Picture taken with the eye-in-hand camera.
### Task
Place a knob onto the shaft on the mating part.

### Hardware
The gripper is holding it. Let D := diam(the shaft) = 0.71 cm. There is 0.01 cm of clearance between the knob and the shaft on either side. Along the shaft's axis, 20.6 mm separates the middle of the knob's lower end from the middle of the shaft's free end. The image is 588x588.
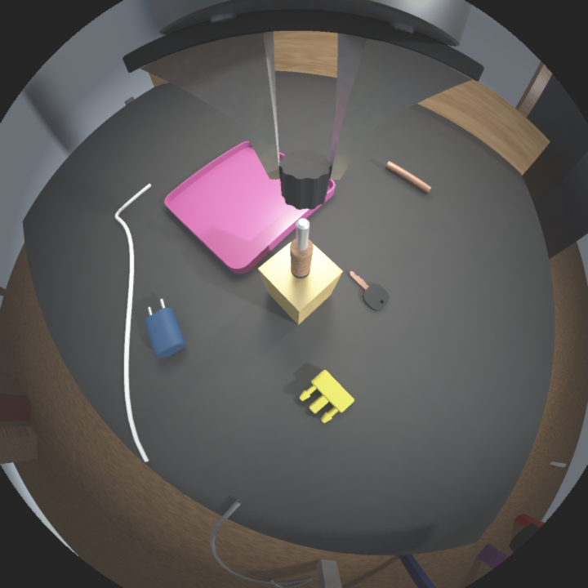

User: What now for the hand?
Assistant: It's lined up and straight, so guide it straight on.
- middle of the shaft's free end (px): (302, 222)
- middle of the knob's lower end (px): (304, 193)
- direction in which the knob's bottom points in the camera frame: [0.01, 0.30, 0.95]
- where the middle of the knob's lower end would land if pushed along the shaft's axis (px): (302, 222)
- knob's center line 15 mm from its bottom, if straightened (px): (305, 166)
